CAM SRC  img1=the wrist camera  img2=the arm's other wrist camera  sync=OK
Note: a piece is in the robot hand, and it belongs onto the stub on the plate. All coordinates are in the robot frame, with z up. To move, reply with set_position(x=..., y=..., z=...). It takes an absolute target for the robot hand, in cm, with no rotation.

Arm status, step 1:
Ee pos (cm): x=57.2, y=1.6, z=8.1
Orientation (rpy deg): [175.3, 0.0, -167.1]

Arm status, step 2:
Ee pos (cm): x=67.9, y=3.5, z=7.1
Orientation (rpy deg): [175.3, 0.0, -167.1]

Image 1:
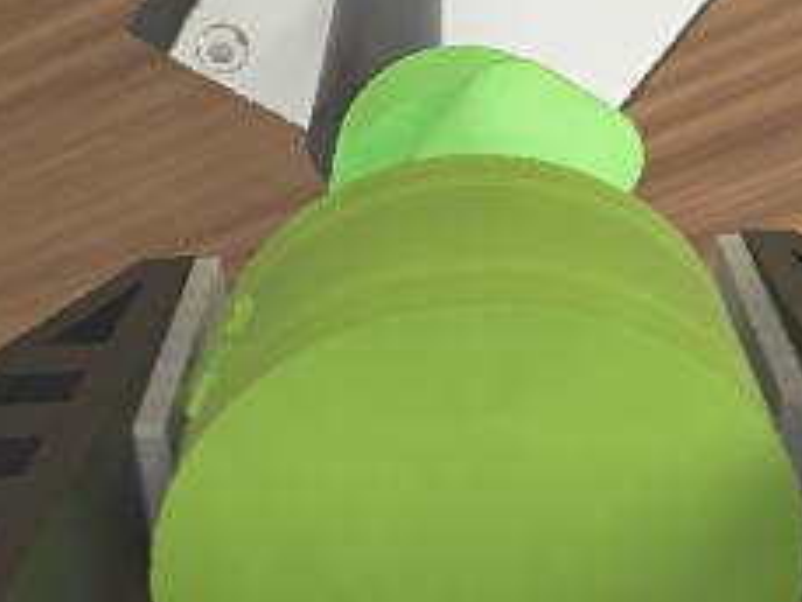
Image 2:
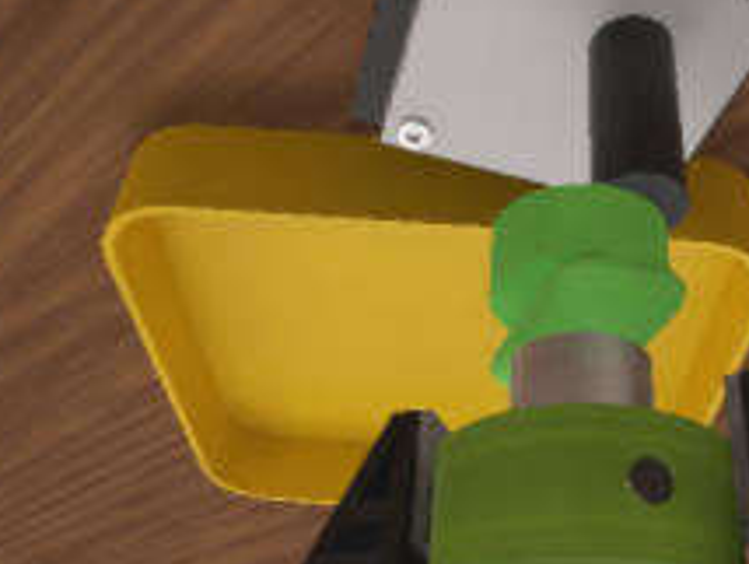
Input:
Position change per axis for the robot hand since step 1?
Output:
x=10.7, y=1.9, z=-1.0
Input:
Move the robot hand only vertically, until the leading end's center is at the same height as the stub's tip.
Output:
set_position(x=67.9, y=3.5, z=6.7)
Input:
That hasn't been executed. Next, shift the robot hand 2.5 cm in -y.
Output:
set_position(x=67.9, y=1.0, z=7.1)
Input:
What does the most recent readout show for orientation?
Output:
[175.3, 0.0, -167.1]
